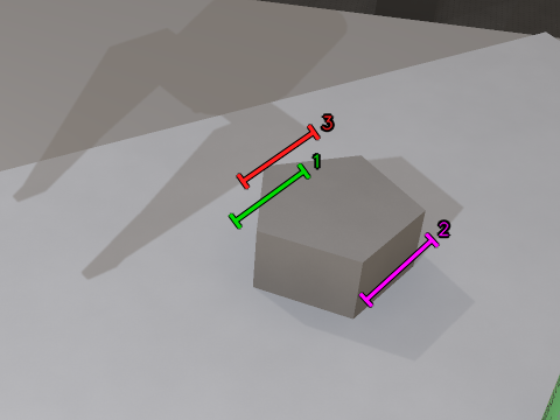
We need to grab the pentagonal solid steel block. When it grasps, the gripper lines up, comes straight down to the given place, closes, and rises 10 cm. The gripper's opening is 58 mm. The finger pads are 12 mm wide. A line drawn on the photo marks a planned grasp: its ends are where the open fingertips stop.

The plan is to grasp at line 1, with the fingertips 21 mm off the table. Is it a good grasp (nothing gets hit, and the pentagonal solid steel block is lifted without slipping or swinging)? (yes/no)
no
